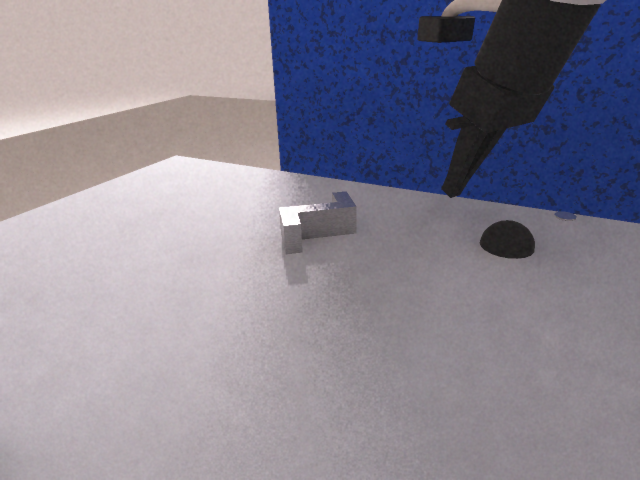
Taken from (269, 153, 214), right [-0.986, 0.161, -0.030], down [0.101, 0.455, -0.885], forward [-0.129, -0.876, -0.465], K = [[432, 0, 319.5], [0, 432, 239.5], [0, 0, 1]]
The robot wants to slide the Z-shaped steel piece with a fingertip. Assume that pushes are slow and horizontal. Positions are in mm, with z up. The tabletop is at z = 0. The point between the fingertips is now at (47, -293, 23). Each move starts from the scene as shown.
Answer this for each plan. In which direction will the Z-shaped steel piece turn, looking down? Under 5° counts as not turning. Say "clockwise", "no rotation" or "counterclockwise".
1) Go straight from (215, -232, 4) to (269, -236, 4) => clockwise
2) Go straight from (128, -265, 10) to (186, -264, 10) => no rotation
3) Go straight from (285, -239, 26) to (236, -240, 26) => counterclockwise
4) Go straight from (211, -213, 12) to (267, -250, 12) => clockwise
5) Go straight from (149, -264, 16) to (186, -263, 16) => no rotation
